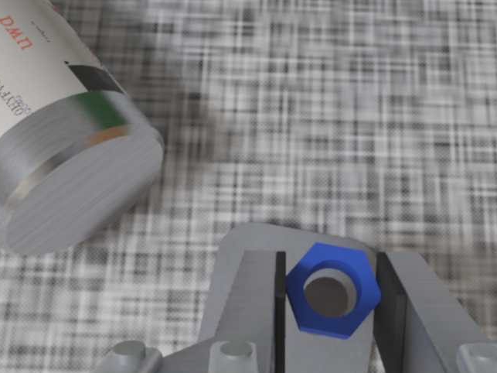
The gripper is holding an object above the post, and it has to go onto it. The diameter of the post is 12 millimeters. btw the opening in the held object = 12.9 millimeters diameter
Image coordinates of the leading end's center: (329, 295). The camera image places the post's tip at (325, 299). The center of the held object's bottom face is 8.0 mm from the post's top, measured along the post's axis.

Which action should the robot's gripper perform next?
It's lined up and straight, so guide it straight on.
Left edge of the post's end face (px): (302, 299)
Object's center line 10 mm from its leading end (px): (332, 288)
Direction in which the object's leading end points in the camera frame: [-0.01, 0.27, 0.96]
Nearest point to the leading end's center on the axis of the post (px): (327, 294)
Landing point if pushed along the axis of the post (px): (326, 299)
